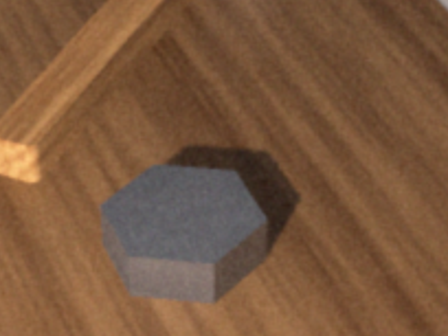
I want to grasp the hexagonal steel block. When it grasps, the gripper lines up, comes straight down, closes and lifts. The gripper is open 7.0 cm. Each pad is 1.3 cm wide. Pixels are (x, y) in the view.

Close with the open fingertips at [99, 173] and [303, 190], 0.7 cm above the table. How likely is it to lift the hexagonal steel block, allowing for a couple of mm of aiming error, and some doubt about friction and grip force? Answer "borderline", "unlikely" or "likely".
borderline
